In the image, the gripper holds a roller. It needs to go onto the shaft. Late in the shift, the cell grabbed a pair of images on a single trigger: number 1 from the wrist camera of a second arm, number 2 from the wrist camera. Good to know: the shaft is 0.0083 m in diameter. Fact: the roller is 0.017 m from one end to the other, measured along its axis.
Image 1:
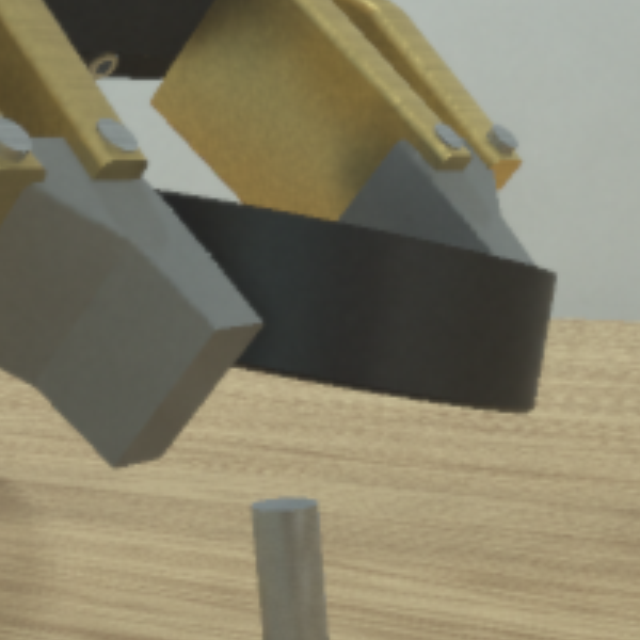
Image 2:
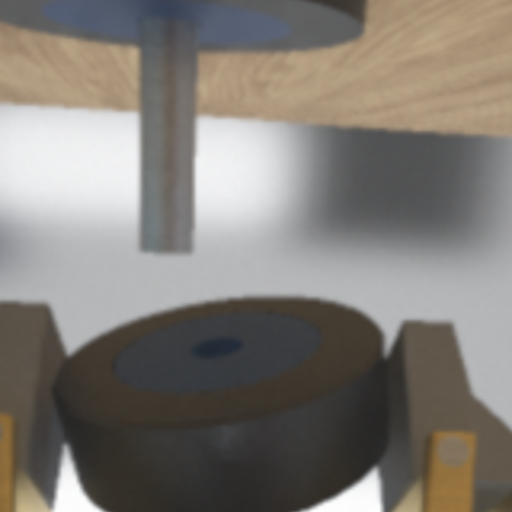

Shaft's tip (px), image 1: (284, 504)
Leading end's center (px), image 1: (321, 374)
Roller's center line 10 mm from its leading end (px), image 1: (332, 293)
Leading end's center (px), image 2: (216, 347)
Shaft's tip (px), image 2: (166, 251)
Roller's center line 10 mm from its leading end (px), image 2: (225, 403)
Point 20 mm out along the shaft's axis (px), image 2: (165, 377)
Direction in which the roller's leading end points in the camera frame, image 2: [-0.13, -0.87, -0.48]
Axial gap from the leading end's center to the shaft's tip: 15 mm
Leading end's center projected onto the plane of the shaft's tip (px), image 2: (219, 253)
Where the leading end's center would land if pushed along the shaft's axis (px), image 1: (330, 493)
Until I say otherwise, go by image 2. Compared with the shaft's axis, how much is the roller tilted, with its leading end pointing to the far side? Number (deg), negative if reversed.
-7
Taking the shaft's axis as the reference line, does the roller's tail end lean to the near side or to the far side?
Far side
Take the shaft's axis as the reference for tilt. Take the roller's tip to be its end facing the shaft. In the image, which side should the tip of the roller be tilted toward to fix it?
Right
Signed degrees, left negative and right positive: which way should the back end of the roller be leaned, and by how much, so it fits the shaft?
-11°
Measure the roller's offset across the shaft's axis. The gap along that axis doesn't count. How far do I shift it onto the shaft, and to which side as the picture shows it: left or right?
8 mm to the left
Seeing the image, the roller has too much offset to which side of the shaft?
The right
